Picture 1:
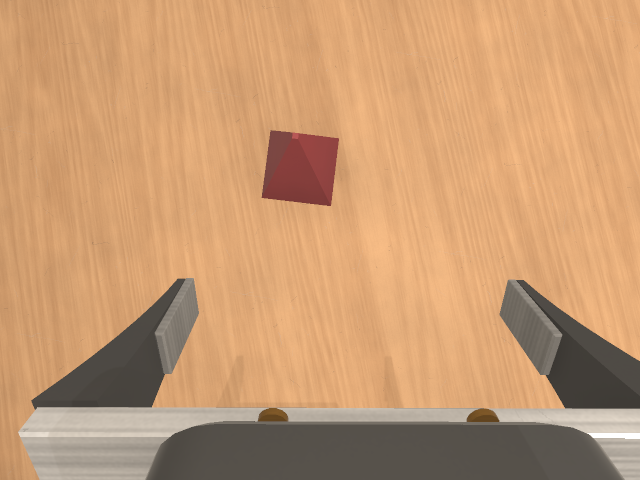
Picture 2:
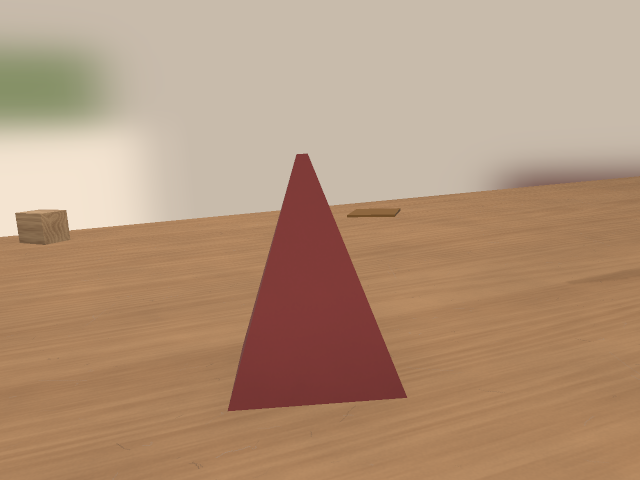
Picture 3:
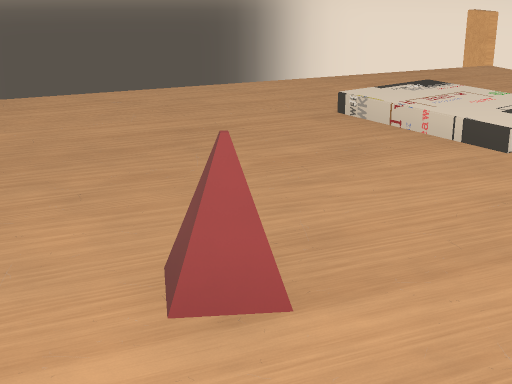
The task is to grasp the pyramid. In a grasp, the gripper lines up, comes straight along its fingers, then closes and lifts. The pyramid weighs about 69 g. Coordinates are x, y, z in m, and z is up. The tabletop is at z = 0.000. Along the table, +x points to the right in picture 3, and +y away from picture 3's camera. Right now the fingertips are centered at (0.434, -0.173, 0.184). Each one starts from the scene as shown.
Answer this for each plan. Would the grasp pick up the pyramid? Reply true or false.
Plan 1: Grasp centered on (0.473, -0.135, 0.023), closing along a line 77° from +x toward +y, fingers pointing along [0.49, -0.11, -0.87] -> false
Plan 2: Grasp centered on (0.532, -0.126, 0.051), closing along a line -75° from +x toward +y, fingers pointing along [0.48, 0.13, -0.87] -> false
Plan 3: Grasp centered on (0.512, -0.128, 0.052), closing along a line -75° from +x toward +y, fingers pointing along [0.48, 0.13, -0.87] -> true
